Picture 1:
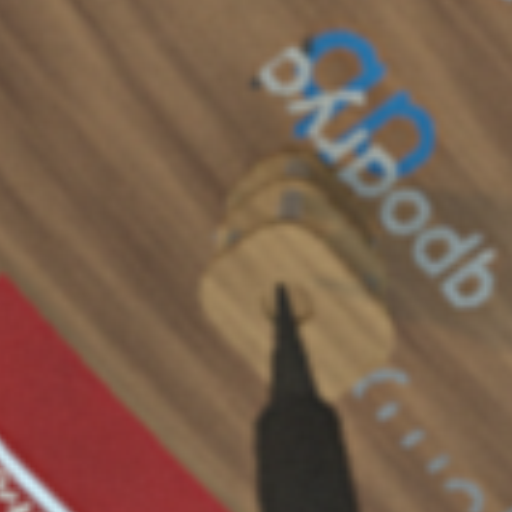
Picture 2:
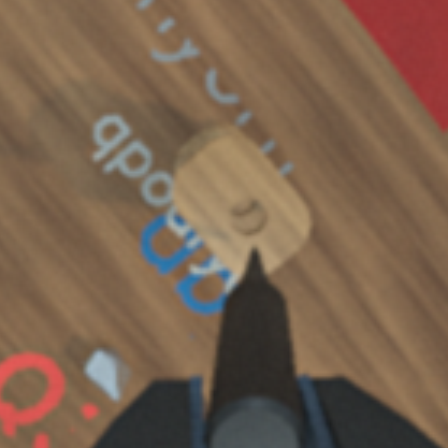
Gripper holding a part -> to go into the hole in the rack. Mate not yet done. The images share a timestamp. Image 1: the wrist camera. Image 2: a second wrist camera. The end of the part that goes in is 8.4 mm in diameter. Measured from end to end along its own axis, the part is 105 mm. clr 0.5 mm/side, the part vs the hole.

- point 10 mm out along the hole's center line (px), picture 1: x=286, y=327
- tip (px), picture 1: x=281, y=286
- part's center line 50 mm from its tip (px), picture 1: x=297, y=424
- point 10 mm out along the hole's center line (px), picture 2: x=251, y=224

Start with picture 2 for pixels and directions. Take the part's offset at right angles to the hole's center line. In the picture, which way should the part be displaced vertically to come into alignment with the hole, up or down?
Up

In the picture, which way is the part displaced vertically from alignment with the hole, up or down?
Down
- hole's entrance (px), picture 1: x=288, y=306
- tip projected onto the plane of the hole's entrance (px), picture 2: x=251, y=243
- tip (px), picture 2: x=254, y=249
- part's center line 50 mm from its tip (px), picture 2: x=254, y=308
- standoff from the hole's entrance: 7 mm
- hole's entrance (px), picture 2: x=248, y=216
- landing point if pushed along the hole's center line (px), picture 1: x=283, y=271
